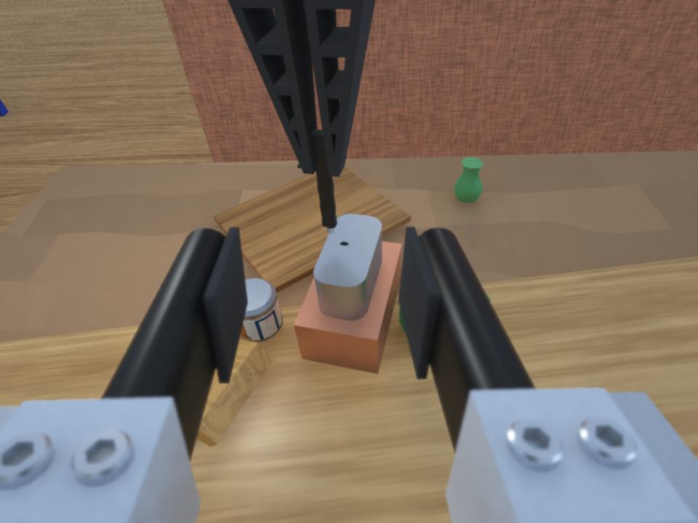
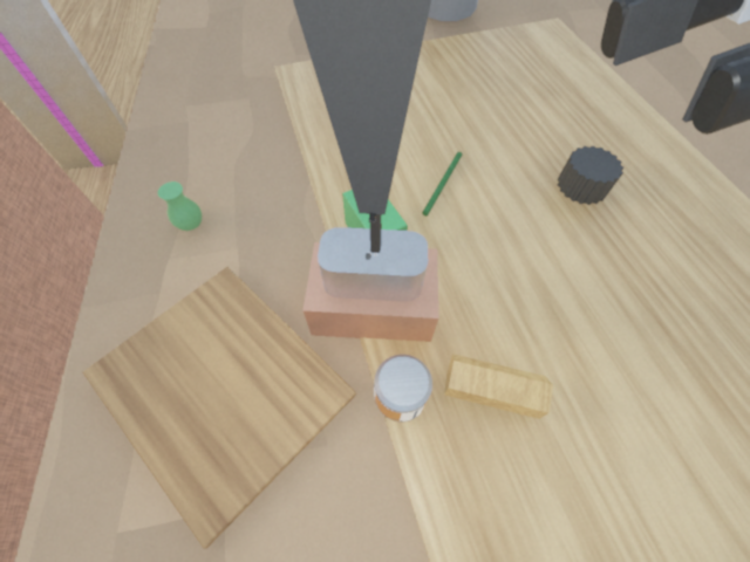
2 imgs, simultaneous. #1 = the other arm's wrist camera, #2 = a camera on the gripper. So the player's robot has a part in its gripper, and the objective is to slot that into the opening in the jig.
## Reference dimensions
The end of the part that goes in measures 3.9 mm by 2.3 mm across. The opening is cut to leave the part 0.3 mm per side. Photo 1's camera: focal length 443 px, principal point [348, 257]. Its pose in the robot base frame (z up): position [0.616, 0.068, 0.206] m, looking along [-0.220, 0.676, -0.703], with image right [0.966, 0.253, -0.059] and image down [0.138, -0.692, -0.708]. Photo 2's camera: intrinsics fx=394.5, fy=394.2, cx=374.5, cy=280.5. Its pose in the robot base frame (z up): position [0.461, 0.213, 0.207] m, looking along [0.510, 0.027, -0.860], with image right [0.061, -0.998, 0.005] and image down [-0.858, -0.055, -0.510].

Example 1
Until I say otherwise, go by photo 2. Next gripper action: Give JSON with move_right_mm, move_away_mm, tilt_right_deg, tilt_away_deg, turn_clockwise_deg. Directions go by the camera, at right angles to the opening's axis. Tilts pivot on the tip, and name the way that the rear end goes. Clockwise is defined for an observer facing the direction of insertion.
{"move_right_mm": -3.5, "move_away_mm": 5.3, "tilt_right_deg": 1, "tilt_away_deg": 0, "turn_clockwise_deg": -3}
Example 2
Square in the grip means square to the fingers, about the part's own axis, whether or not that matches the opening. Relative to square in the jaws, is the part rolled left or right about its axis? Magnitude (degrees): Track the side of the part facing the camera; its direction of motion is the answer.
Hard to tell from this view: somewhere between 9 deg left and 24 deg right. I'd look again from closer, or from another side.
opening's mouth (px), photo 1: [344, 243]
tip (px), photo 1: [330, 231]
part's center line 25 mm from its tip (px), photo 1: [325, 189]
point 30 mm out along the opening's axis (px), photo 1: [339, 194]
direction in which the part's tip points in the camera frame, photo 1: [0.06, 0.72, 0.70]
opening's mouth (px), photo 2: [368, 256]
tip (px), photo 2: [375, 252]
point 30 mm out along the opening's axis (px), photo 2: [367, 213]
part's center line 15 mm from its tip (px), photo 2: [375, 231]
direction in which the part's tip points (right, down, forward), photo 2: [0.01, 0.51, 0.86]
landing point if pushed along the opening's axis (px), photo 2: [375, 265]
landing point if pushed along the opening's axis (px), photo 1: [332, 247]
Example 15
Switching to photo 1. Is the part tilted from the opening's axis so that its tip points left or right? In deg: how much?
0 deg
